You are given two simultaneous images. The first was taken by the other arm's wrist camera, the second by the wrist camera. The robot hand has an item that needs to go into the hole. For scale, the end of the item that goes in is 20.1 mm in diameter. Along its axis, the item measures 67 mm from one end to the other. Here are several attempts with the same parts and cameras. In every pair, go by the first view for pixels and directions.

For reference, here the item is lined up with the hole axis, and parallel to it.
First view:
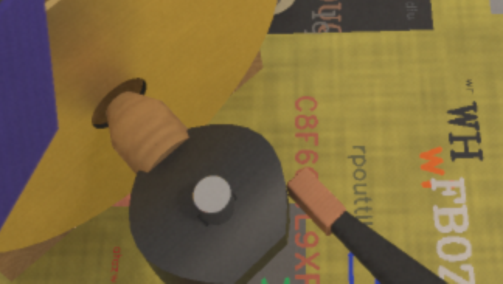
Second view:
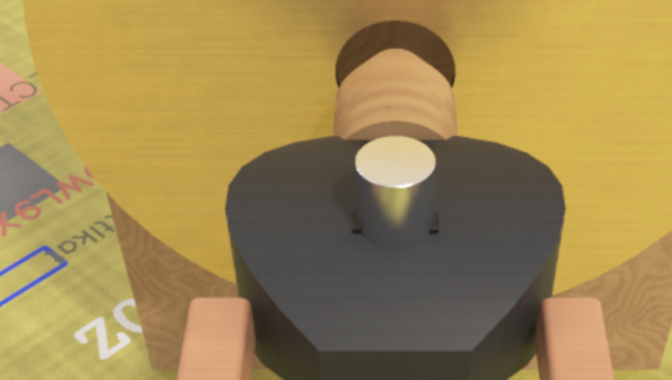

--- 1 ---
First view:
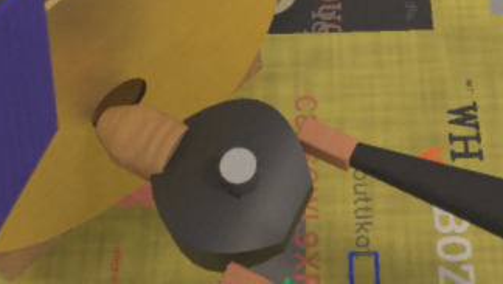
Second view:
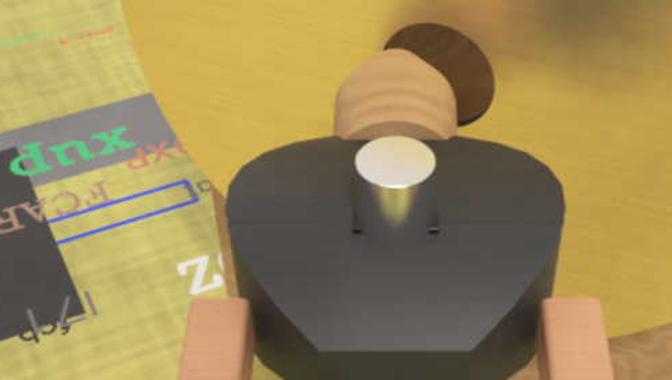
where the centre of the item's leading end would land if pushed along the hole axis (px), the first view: (101, 117)

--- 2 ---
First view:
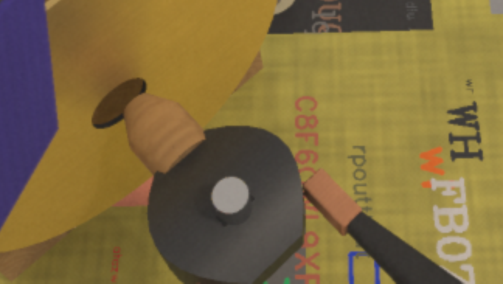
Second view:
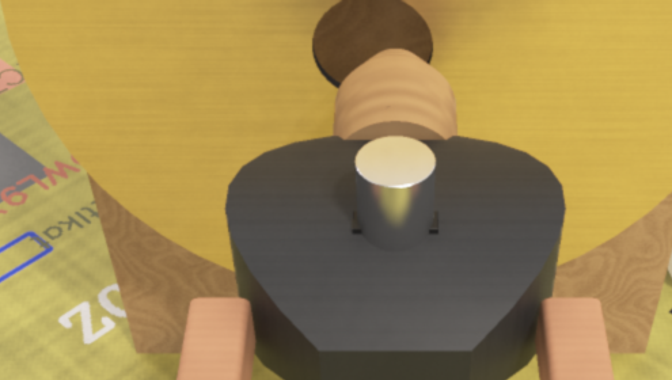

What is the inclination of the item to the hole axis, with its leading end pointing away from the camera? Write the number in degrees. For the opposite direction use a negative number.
0

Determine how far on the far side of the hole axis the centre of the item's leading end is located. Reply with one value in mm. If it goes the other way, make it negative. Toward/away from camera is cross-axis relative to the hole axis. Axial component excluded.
4
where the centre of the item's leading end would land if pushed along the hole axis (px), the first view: (131, 100)

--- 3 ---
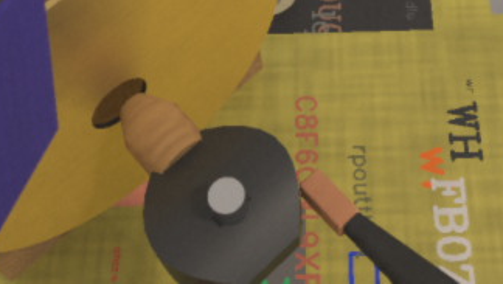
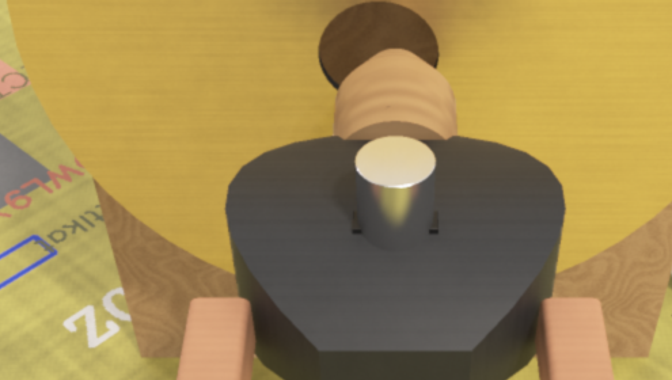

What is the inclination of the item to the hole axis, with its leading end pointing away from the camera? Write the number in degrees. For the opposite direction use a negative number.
0

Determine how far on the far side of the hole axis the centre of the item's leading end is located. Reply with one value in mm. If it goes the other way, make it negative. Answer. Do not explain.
3
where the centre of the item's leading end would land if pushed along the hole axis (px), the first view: (128, 100)

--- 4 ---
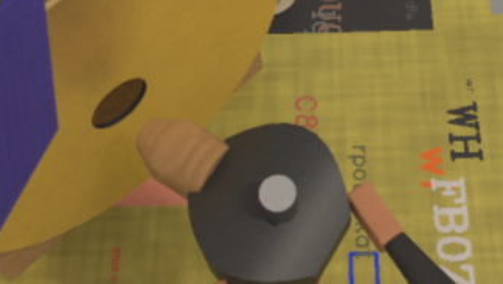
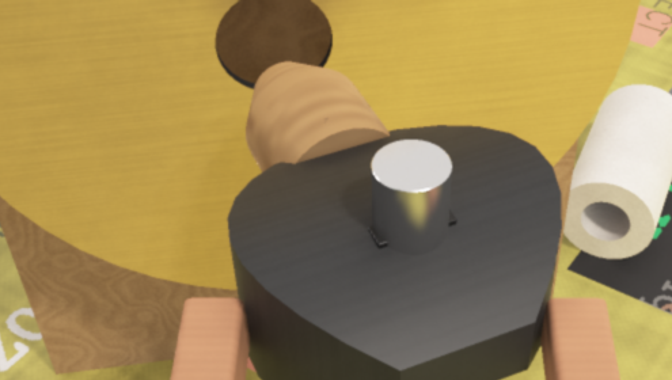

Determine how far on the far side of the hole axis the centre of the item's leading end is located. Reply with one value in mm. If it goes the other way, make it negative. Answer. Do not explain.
0
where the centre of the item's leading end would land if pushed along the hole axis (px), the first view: (119, 103)
